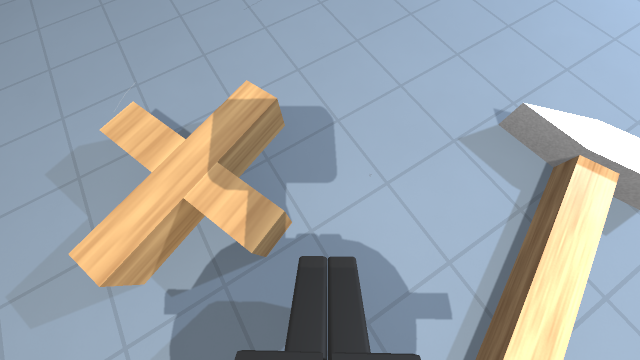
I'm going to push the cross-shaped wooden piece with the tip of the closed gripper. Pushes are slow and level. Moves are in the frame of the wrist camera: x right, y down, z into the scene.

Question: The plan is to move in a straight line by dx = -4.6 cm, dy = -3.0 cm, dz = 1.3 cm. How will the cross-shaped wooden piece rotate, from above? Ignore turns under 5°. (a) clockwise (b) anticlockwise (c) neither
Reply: c

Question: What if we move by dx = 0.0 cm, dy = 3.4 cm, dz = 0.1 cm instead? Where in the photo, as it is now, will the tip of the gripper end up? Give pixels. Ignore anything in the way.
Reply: [327, 352]

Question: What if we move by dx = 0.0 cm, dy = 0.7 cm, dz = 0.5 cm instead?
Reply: [327, 286]

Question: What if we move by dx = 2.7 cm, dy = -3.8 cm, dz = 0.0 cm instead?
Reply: [391, 186]
